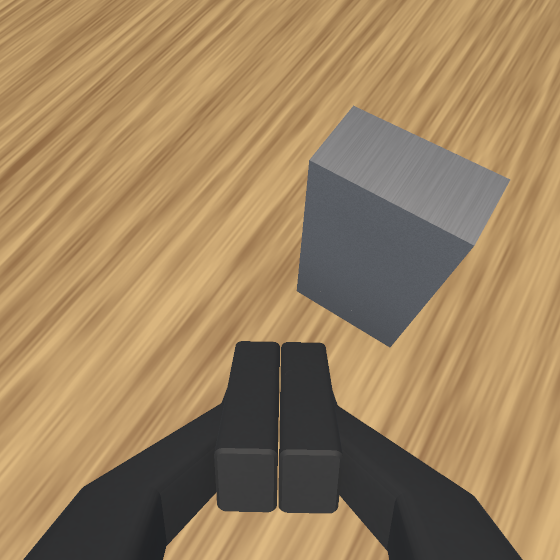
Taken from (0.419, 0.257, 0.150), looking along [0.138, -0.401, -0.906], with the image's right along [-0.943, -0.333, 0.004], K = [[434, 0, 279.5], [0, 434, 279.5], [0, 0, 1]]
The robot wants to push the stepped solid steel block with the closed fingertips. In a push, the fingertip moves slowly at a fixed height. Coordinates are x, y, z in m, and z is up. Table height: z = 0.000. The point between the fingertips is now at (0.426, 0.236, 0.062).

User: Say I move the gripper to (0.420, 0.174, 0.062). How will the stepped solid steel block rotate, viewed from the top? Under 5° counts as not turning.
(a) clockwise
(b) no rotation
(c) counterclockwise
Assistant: a
